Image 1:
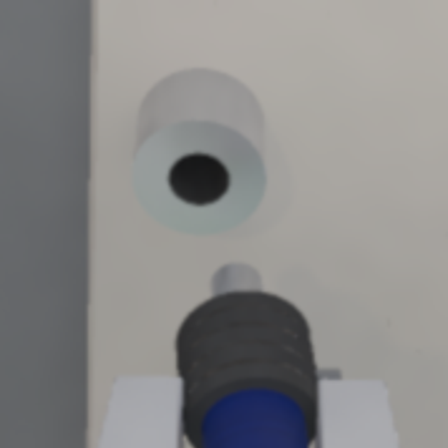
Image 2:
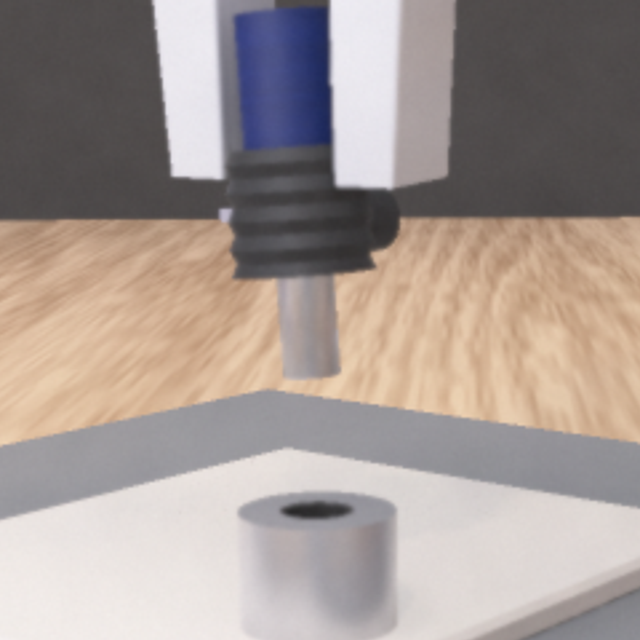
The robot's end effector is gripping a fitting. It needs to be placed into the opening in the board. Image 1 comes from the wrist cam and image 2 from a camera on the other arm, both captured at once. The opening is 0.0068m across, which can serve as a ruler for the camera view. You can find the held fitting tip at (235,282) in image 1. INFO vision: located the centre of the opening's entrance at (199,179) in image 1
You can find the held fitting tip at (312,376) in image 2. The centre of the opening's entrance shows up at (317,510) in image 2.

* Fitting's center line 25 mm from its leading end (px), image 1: (254,437)
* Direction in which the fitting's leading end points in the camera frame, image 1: [-0.10, -0.73, 0.67]
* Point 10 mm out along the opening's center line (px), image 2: (315,411)
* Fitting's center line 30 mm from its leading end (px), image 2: (290,82)
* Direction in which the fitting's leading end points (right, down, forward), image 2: [0.07, 0.99, 0.09]
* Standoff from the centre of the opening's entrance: 12.4 mm
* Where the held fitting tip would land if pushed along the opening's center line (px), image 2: (313,493)
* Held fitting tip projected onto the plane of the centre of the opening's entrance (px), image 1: (236,218)
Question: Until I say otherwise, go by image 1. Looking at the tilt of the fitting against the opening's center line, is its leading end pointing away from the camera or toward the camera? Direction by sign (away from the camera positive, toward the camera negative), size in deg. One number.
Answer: -1
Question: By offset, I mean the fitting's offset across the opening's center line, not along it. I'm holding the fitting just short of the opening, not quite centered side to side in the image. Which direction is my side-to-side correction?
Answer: Leftward.
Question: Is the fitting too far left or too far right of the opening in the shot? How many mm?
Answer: Right, 4.6 mm
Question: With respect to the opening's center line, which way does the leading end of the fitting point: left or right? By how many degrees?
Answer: Left, 5°
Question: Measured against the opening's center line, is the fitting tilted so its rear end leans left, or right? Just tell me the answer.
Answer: Right
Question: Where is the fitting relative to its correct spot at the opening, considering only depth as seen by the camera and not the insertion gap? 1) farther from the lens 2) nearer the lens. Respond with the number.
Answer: 1
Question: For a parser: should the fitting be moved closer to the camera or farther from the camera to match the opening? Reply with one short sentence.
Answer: It should be moved closer to the camera.
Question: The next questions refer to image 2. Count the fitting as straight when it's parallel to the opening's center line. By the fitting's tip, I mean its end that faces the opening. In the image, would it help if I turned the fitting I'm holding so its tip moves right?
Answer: No
